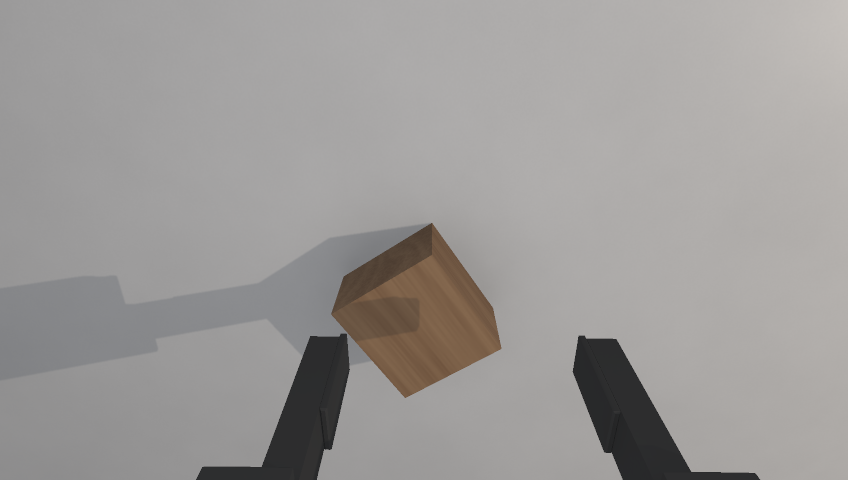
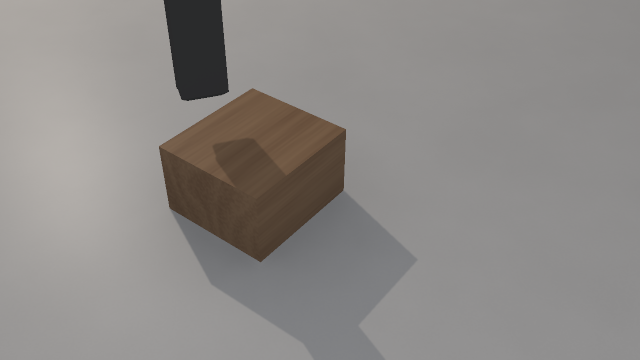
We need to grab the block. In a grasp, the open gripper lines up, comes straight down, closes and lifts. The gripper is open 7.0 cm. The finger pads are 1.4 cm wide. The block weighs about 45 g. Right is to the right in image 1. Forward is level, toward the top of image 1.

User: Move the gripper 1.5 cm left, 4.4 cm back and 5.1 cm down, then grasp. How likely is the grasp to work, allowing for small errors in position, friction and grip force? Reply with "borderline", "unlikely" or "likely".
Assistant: unlikely

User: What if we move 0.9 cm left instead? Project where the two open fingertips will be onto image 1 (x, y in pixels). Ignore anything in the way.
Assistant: (320, 351) and (546, 353)

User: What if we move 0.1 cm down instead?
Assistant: (348, 349) and (574, 351)

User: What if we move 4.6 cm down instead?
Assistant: (366, 277) and (543, 279)

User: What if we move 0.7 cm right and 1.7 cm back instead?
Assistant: (374, 394) and (590, 396)

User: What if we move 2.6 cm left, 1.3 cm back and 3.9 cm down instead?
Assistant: (300, 315) and (478, 316)

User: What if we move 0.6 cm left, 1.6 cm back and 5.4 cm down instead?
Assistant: (356, 302) and (522, 303)

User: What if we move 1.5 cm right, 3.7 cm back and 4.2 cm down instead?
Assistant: (405, 360) and (572, 362)

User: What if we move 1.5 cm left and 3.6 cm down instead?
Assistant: (324, 290) and (509, 291)
